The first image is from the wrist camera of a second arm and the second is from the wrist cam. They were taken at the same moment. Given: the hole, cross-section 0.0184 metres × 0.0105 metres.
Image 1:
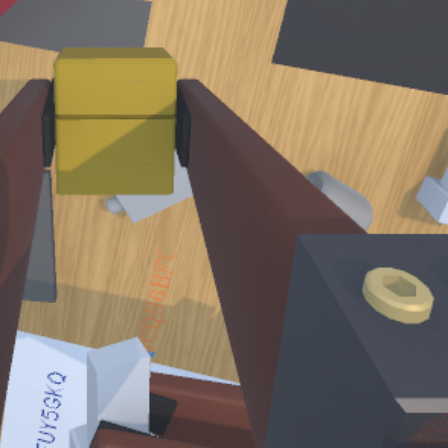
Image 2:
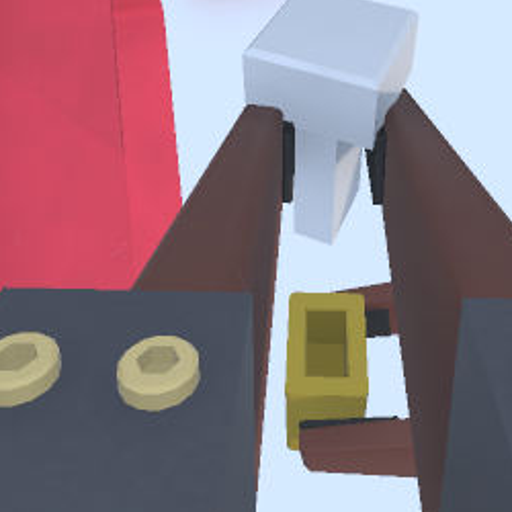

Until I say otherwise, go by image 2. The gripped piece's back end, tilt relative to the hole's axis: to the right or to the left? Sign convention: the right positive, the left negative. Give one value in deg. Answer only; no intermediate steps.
0
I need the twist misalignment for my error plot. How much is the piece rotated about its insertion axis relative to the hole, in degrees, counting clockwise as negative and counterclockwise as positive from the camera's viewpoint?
-22°
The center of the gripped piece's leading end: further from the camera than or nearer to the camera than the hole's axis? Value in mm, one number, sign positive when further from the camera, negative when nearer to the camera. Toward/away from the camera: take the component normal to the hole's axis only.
-1.5
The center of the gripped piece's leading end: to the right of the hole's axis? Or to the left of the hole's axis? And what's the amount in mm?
Left, 1.1 mm
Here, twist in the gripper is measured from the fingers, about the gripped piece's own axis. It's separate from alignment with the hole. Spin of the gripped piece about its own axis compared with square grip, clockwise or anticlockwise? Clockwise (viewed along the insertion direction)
Clockwise
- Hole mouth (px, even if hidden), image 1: [113, 177]
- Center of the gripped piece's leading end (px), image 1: [118, 354]
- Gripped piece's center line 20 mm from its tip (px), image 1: [117, 413]
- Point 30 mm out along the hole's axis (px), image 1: [113, 281]
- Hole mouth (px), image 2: [326, 340]
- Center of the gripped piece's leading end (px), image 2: [327, 209]
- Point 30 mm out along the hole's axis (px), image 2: [329, 271]
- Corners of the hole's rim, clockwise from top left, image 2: [307, 308], [346, 309], [347, 375], [305, 374]
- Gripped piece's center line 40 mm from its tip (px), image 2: [333, 55]
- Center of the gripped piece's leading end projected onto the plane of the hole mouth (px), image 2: [322, 345]
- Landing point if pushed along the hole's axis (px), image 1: [119, 176]
